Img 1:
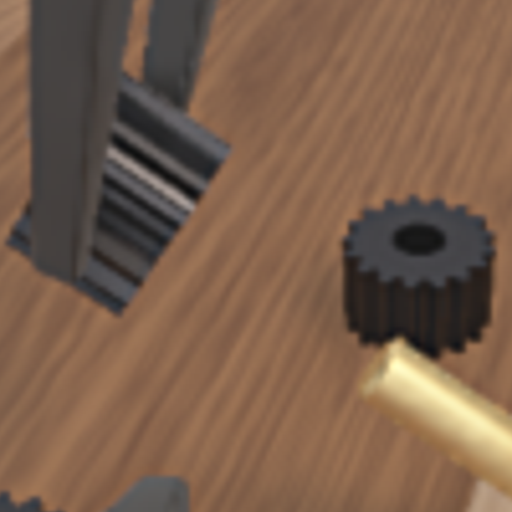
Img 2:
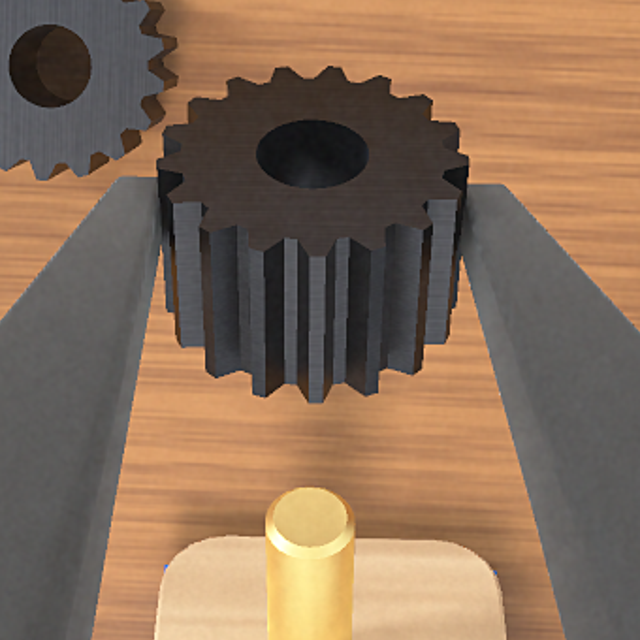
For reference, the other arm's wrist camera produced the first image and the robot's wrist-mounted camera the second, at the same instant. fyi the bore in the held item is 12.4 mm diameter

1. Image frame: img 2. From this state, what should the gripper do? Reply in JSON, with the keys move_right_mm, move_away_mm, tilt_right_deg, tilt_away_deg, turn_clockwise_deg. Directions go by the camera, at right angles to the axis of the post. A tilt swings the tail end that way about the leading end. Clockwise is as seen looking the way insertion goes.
{"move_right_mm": 0.0, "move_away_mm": 0.0, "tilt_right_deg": 0, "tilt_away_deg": 0, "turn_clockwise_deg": 0}
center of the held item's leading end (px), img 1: (175, 232)
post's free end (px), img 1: (374, 366)
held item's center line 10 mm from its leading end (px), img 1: (123, 197)
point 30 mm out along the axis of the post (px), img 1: (227, 267)
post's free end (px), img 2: (310, 517)
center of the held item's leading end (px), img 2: (310, 295)
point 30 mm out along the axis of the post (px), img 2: (310, 357)
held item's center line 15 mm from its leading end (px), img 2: (312, 197)
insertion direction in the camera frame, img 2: [0.01, 0.80, 0.60]
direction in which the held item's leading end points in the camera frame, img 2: [0.00, 0.80, 0.60]
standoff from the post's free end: 40.3 mm
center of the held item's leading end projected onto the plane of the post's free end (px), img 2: (310, 516)
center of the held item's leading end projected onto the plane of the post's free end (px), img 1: (374, 366)
